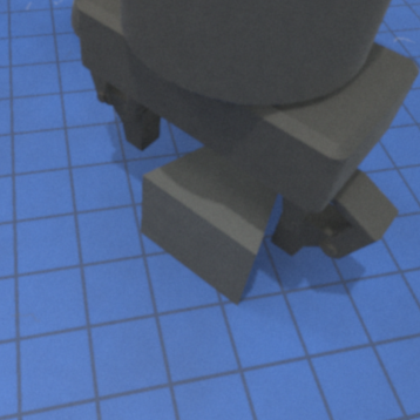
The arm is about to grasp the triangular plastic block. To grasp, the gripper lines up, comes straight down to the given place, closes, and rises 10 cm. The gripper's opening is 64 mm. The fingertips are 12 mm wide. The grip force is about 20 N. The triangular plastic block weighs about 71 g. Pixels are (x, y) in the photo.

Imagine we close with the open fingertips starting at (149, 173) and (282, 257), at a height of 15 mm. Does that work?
Yes
